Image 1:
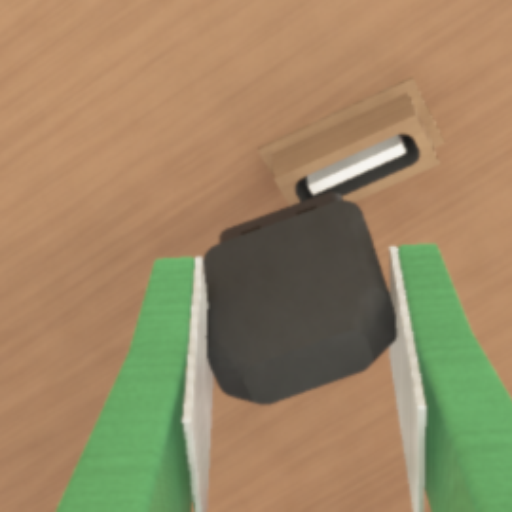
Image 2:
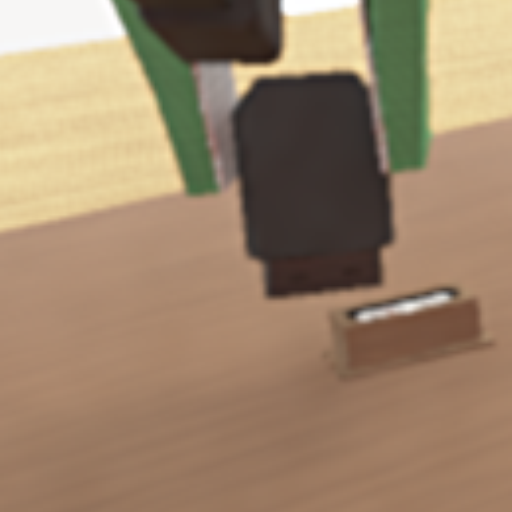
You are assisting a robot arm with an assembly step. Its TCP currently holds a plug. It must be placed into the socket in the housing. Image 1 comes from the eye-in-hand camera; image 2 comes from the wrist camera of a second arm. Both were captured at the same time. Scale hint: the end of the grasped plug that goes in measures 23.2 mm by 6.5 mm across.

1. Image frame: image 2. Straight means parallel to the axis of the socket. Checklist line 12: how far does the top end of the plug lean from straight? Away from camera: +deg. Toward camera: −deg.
3°
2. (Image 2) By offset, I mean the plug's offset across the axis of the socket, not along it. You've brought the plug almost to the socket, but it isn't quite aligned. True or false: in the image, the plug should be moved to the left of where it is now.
False
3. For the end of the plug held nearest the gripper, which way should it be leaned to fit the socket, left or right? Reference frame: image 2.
left
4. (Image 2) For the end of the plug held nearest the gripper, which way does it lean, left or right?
right
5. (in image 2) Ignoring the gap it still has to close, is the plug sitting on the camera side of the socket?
Yes
